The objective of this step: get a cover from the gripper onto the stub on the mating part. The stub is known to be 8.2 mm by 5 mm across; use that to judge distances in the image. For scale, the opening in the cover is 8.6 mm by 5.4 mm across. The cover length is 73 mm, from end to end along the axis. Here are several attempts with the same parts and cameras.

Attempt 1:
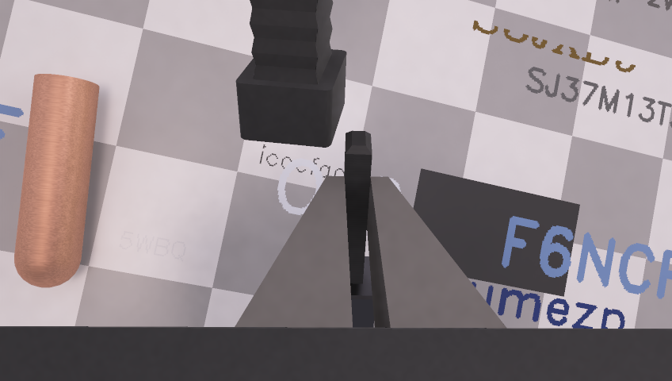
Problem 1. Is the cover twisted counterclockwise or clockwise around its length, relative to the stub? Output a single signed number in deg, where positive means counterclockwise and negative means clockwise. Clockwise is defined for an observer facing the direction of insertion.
-7
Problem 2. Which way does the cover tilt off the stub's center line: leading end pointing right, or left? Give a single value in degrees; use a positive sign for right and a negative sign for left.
0
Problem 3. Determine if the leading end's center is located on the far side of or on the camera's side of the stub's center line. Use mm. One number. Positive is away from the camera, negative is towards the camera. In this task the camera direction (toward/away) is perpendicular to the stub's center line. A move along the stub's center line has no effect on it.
5

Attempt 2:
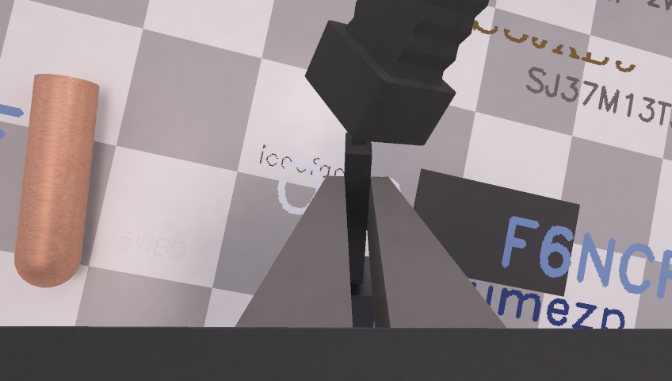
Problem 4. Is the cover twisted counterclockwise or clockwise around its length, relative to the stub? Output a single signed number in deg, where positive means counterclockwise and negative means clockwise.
31
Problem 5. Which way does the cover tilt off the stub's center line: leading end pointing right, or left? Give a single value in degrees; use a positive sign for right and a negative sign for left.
-22
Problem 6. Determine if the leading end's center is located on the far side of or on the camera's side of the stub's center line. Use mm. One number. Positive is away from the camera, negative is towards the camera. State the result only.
-2

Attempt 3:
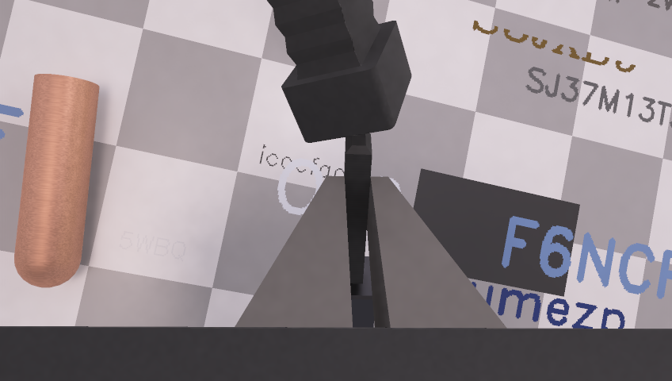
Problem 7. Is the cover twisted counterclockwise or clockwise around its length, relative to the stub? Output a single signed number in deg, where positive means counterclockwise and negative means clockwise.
-15
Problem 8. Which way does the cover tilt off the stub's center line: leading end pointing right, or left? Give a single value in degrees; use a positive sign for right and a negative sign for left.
21
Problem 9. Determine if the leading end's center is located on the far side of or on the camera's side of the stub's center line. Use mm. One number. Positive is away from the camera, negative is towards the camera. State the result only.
0

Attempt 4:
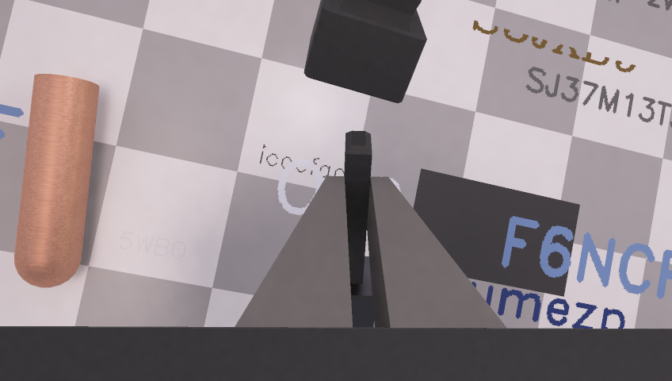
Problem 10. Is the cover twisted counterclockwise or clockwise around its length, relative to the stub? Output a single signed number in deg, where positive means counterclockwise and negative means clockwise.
0
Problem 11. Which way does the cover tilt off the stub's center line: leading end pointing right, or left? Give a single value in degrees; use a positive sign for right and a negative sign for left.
-15
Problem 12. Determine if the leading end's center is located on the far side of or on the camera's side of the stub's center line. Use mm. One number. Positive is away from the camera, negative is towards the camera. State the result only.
1
